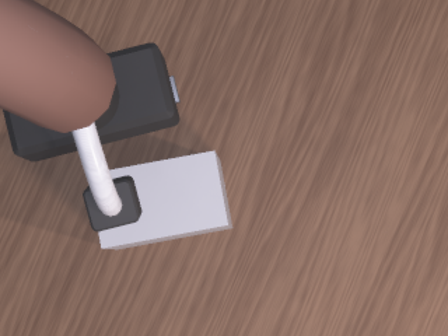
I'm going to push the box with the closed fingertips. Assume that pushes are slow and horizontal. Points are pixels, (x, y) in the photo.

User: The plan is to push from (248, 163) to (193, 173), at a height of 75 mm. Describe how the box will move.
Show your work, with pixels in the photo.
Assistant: In the photo, it goes mostly left.
The center of mass is at (163, 202). Projected to the push's height, it's at (159, 200).
The push's line passes above the center of mass.
Pushing left, above the center of mass, turns it counterclockwise.
Answer: It slides, and turns counterclockwise by about 10° (seen from above).
